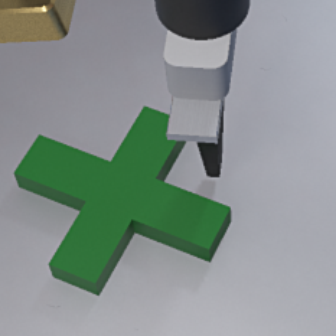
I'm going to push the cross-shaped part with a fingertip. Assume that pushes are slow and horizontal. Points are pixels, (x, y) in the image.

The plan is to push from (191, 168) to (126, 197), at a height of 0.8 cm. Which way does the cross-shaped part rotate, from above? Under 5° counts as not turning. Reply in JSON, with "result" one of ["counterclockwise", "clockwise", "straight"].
{"result": "straight"}
